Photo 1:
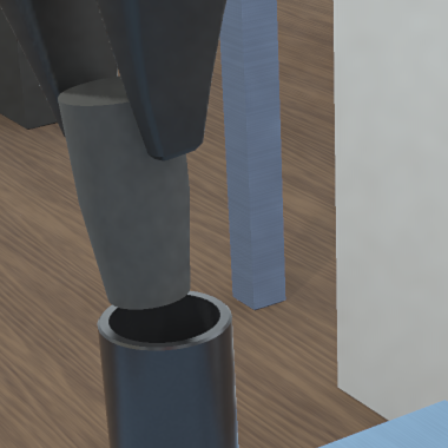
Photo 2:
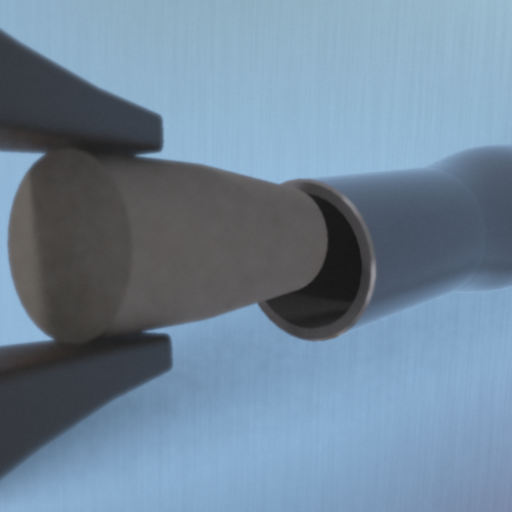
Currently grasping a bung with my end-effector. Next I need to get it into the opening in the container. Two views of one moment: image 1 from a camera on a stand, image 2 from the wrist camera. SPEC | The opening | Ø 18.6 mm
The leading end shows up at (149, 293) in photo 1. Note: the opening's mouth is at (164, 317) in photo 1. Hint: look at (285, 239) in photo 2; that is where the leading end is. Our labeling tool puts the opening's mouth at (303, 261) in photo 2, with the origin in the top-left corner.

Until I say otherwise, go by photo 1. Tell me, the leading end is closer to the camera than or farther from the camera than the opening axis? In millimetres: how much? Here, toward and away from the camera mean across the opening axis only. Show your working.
Photo 1: leading end at (149, 293), opening at (164, 317)
Photo 2: leading end at (285, 239), opening at (303, 261)
Let g be the gap along the axis, d the offset away from photo 1's camera, and s the offset to the right in photo 1
s ≈ -2.2 mm
In photo 1 it looks 4.2 mm out along the axis: 0.9 g + 0.44 d = 4.2
In photo 2 it looks 1.8 mm out along the axis: 0.6 g - 0.58 d - 0.55 s = 1.8
Solving: g = 3.4 mm, d = 2.5 mm
=> 2.5 mm farther
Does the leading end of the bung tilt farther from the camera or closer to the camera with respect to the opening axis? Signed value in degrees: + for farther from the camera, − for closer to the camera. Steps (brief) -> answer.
If it were straight, the bung would be seen about 65° from end-on
It's seen about 69° from end-on
Its rear end leans 69 - 65 = 4° farther from the camera, so its leading end points closer to the camera
=> -4
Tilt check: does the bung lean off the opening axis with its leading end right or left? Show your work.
Leading end at (149, 293)
30 mm back along its center line: (122, 117)
If it were straight, that would be at (135, 119)
The difference has a component of 12.7 px left
At about 6.37 px/mm, that's 12.7 / 6.37 = 2.0 mm
Its rear end leans asin(2.0 / 30) = 4° that way, so its leading end points right
=> right
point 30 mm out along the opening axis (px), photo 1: (151, 144)
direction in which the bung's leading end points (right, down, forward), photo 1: [0.13, 0.91, 0.40]
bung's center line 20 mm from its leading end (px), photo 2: (174, 242)
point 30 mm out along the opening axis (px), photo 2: (137, 300)
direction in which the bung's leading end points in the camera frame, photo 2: [0.57, -0.05, 0.82]
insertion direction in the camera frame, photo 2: [0.55, -0.14, 0.82]
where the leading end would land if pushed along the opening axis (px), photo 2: (300, 236)
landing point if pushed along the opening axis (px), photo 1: (150, 311)
